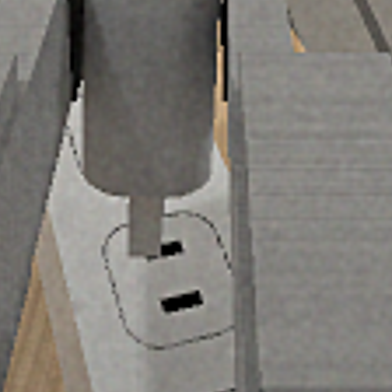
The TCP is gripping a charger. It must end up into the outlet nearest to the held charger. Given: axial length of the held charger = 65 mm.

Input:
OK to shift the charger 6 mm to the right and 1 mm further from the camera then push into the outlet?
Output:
No. Swing the charger's back end 12.4° nearer to the camera, pivoting on its bottom. Twist it 19.1° anticlockwise, as seen from its back end. Then make that move, and slide it straight in.
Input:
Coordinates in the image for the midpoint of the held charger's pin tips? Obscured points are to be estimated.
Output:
x=146, y=234
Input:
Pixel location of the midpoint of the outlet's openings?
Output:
x=172, y=275
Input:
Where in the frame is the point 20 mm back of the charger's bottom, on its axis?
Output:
x=148, y=144
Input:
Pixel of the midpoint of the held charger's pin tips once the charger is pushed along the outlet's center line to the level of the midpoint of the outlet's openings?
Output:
x=143, y=278
